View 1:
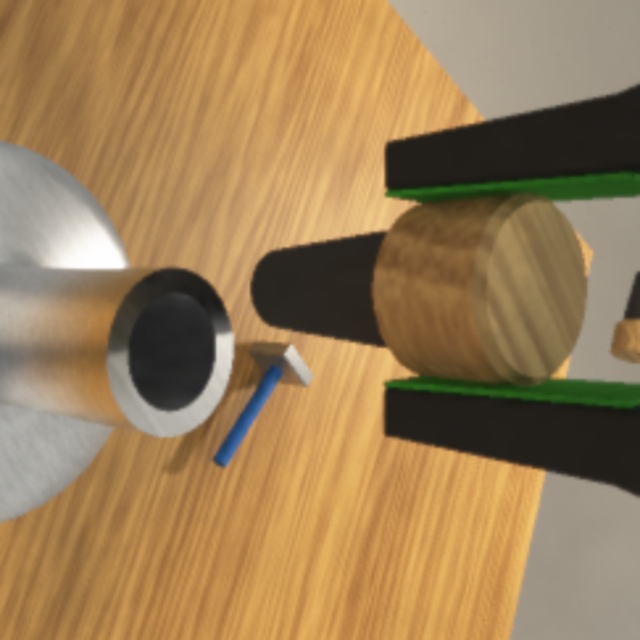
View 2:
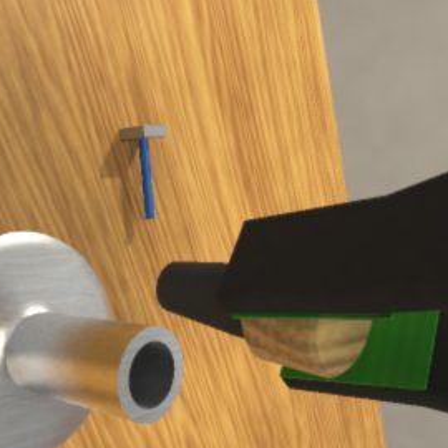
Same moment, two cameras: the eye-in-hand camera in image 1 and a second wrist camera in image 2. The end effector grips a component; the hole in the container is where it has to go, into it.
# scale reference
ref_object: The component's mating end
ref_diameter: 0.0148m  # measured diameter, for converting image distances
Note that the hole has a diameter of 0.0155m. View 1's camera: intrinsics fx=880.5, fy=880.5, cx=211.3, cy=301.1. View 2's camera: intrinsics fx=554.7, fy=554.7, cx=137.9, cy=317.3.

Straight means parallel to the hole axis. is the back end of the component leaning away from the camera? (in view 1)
no
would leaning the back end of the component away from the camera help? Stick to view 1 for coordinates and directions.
yes
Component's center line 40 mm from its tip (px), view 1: (529, 289)
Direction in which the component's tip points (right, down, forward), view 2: [-0.66, -0.18, 0.73]
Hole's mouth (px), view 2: (152, 375)
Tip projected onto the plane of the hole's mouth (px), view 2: (167, 286)
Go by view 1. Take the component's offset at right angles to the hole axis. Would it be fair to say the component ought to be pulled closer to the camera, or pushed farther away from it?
pulled
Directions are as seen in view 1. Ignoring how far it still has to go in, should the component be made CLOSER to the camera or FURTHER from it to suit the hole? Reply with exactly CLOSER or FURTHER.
CLOSER
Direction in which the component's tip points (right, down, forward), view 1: [-0.61, -0.01, 0.80]
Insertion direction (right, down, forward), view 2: [-0.73, -0.09, 0.68]
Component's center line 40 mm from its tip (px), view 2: (340, 319)
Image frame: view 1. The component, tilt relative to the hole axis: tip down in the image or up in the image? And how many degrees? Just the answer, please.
Down, 0.3 degrees
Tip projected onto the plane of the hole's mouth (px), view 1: (269, 288)
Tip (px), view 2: (174, 286)
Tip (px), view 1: (280, 288)
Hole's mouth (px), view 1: (174, 352)
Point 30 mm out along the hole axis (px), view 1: (362, 371)
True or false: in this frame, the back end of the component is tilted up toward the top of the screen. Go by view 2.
False
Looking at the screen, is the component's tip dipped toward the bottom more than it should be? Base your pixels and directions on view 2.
No
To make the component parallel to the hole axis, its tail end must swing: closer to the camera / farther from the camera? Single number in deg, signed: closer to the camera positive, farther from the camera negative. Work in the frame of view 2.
-3.9
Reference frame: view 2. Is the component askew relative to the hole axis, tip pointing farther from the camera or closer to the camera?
Farther
